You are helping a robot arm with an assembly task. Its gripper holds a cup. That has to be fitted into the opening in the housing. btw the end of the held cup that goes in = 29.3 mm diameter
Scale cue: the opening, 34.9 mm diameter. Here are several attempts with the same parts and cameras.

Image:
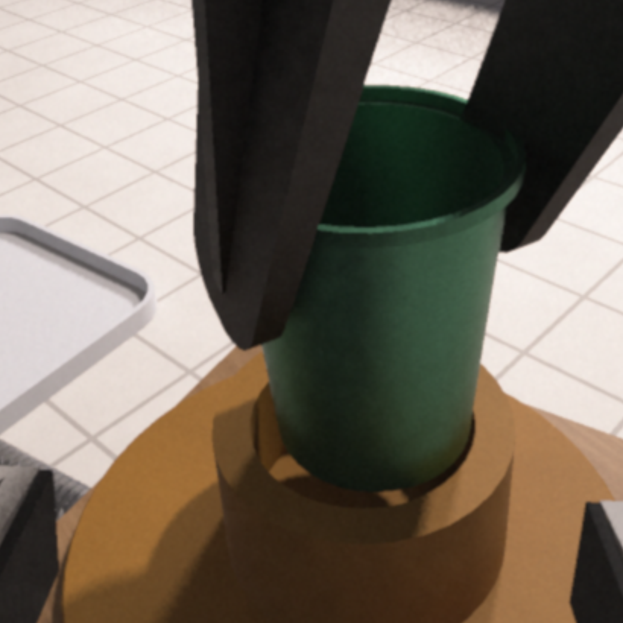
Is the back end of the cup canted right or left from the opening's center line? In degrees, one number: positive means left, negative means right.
0
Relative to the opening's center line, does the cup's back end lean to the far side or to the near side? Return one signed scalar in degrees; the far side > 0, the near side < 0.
0
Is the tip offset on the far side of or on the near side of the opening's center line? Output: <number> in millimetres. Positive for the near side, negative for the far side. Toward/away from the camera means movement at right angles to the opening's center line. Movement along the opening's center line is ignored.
+1
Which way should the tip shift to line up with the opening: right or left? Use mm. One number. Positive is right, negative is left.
-2
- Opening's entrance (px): (361, 417)

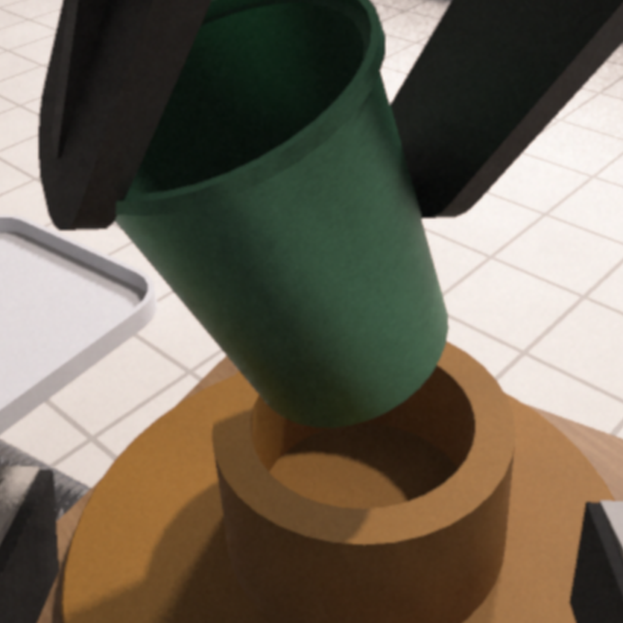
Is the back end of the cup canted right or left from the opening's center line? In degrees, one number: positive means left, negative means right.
+17
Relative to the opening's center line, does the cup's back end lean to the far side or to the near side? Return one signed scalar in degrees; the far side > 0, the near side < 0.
-10
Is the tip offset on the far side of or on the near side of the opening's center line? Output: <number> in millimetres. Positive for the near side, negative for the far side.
+3
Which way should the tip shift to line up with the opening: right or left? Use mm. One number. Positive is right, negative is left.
+2
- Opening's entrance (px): (361, 417)

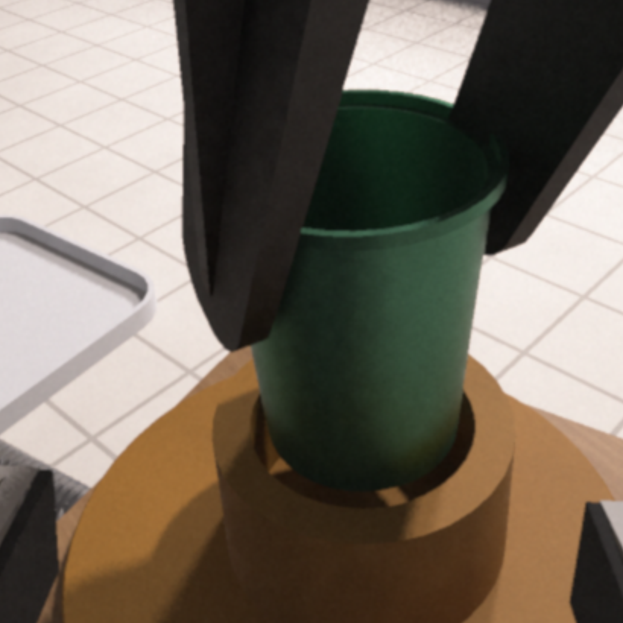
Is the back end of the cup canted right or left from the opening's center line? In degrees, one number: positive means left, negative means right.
0
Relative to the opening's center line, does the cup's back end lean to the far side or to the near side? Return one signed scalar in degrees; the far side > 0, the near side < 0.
0
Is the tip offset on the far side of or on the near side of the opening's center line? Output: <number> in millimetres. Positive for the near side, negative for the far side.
0
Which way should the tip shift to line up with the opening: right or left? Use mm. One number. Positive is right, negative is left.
0
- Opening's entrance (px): (361, 417)

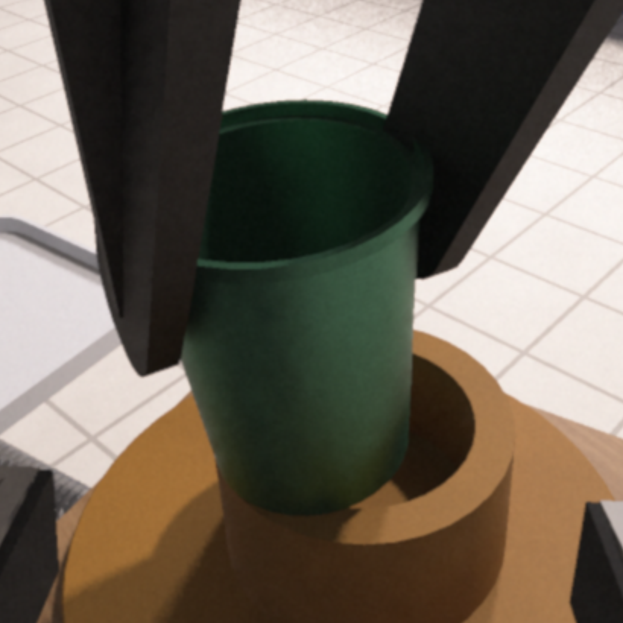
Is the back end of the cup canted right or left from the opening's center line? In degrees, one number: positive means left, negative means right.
+3
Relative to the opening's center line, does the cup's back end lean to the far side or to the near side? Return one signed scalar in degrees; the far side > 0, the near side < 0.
-2
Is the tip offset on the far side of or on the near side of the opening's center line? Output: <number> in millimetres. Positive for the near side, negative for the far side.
+4
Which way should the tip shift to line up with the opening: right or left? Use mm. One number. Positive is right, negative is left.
+8
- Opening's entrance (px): (361, 417)
